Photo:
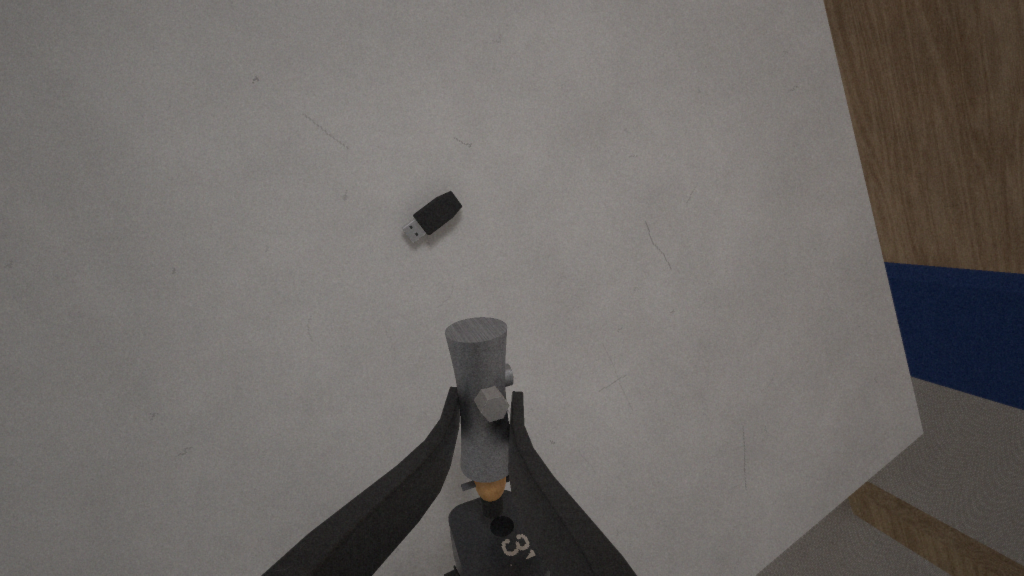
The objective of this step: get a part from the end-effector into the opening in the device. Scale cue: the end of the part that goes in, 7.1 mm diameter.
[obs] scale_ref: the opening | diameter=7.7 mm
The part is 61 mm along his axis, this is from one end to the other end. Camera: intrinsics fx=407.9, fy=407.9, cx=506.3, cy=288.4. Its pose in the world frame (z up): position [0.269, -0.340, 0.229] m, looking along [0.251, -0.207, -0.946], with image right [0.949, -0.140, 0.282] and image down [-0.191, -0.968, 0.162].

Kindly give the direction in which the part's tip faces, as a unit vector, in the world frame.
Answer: [-0.05, -0.99, -0.12]
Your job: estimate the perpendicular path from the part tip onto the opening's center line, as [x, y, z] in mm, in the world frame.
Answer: [2.5, -0.1, -0.2]
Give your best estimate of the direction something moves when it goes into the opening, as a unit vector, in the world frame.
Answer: [-0.04, -0.99, -0.12]
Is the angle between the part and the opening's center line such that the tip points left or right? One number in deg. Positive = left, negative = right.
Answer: 0
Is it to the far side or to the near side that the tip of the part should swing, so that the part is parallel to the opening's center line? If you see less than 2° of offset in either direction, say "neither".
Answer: neither
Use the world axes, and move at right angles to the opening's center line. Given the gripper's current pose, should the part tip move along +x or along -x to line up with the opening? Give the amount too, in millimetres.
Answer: +x, 2.5 mm
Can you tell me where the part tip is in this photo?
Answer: (492, 509)
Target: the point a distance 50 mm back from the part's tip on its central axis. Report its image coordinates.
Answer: (479, 367)
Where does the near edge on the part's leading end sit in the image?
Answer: (493, 518)
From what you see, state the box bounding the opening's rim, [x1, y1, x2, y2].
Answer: [490, 516, 514, 536]
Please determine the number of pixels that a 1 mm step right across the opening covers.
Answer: 3.1
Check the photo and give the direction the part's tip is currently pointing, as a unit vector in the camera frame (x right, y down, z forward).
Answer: [0.06, 0.95, 0.31]
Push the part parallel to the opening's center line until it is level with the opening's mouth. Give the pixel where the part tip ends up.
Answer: (494, 528)
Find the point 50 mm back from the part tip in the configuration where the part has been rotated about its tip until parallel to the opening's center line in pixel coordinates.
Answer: (478, 367)
